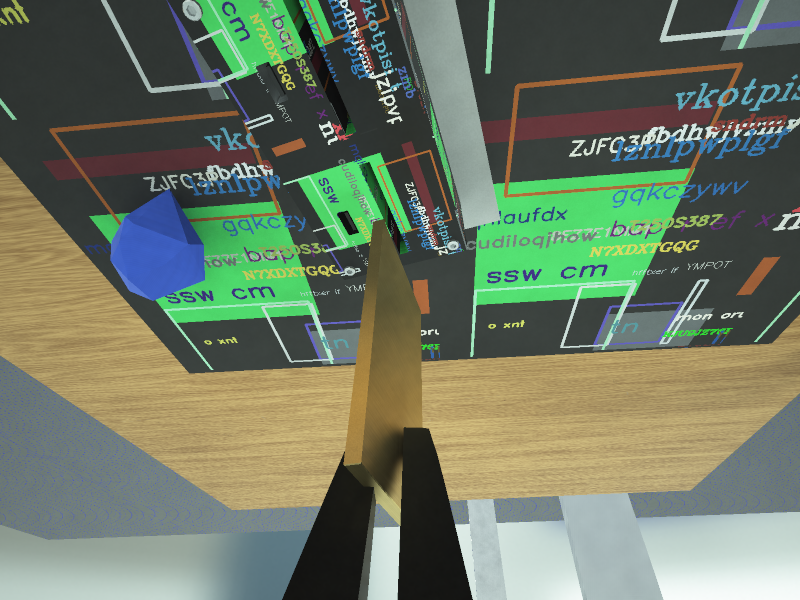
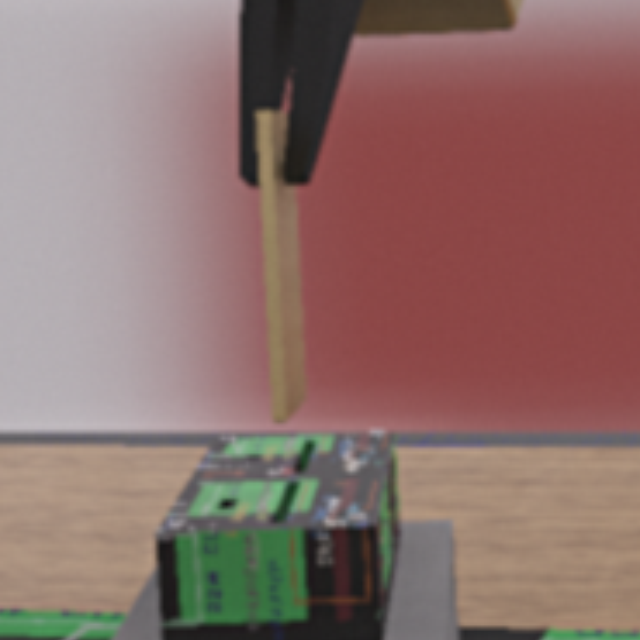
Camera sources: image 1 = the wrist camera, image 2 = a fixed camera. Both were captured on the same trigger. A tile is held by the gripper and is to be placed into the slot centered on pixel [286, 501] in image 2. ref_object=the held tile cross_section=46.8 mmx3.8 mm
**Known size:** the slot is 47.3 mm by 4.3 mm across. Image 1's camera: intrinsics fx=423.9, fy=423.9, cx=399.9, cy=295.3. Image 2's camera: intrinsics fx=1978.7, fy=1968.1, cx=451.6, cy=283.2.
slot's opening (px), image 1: (386,212)
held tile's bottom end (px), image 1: (399,270)
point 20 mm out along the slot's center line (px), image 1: (385,245)
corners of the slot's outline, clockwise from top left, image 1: (358,165), (369,161), (408,252), (399,254)
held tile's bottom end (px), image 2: (290,411)
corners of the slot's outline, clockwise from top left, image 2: (287,482), (301,481), (285,522), (270,522)
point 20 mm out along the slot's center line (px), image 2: (282,433)
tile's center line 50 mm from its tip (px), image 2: (281,234)
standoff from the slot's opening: 27.7 mm
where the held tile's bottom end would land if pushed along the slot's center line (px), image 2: (295,507)
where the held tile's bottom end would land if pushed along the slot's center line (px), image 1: (399,223)
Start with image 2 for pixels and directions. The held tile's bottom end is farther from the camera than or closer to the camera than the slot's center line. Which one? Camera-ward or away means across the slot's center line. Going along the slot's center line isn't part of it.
closer
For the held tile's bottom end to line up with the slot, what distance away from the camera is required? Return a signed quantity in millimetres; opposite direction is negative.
+7.4
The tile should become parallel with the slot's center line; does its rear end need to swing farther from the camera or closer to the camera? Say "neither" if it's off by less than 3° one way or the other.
closer
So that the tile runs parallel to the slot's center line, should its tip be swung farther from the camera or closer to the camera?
farther
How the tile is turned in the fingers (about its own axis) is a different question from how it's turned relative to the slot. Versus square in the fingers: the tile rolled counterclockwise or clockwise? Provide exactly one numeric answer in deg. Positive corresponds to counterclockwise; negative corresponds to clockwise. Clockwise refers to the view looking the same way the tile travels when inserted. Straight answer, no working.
+17
